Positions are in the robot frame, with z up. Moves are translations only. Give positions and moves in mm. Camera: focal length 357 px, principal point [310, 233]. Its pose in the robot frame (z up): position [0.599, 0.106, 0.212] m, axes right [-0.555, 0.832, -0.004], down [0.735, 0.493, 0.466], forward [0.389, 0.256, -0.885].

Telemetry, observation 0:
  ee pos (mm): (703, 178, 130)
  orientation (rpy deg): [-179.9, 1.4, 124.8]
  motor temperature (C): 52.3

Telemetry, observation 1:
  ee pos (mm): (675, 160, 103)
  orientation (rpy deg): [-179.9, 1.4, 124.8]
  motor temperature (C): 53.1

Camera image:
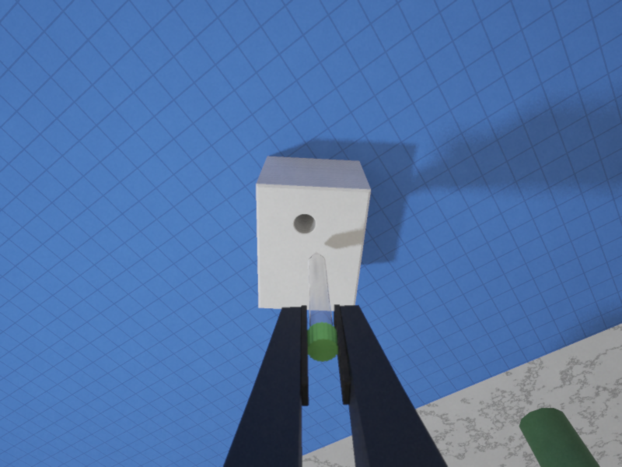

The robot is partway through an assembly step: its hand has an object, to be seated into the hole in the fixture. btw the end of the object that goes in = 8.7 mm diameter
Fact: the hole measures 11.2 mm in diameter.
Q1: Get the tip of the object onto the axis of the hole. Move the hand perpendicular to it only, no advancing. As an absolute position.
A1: (668, 148, 103)

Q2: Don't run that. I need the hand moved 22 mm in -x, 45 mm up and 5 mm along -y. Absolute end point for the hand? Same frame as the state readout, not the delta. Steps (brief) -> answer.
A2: Now at (675, 160, 103)
Move by (-22, -5, 45)
x: 675 - 22 = 653
y: 160 - 5 = 155
z: 103 + 45 = 148
Answer: (653, 155, 148)

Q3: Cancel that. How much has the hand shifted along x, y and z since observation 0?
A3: (-28, -18, -27)

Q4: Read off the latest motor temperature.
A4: 53.1 C
